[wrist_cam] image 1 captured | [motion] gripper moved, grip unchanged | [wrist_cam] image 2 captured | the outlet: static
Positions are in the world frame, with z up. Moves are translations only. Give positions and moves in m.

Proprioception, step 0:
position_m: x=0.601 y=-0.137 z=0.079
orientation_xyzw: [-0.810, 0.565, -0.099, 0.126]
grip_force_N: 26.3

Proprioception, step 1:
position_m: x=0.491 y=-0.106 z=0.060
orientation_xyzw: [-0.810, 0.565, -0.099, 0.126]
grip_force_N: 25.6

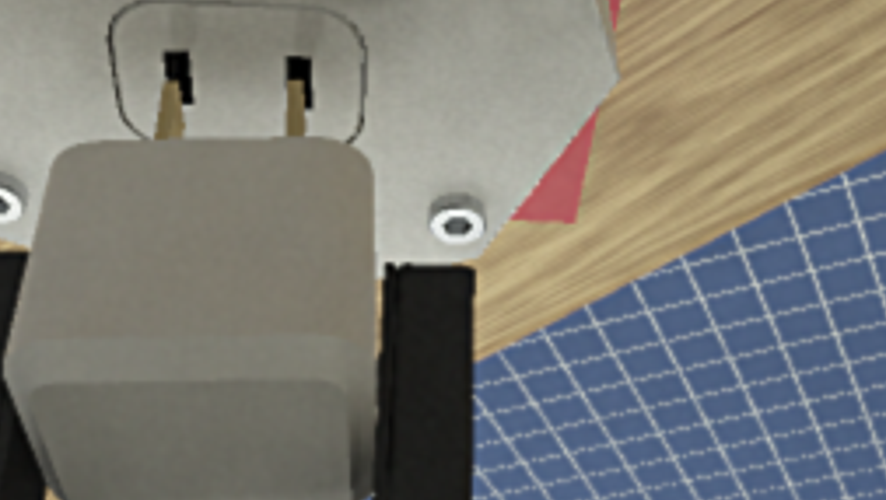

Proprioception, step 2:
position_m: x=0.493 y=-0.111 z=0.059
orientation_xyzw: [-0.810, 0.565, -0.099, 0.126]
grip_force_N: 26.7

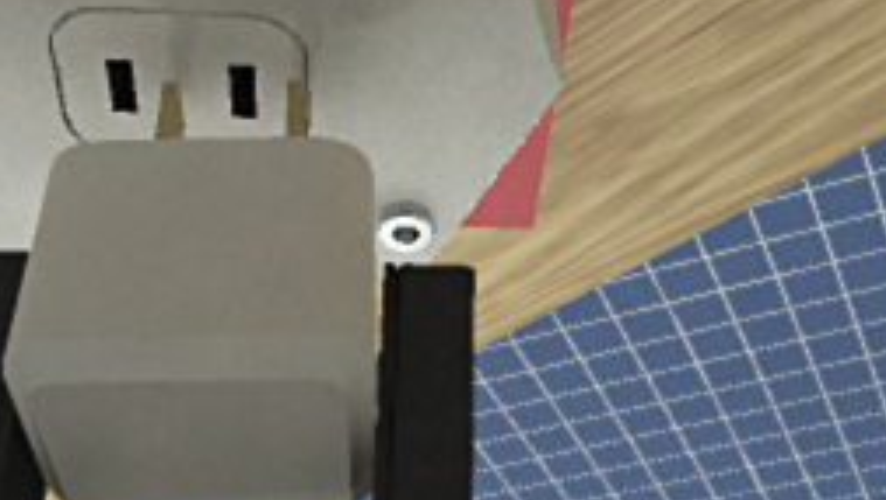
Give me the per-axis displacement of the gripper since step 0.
x=-0.108 y=0.026 z=-0.020
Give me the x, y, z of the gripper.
x=0.493 y=-0.111 z=0.059
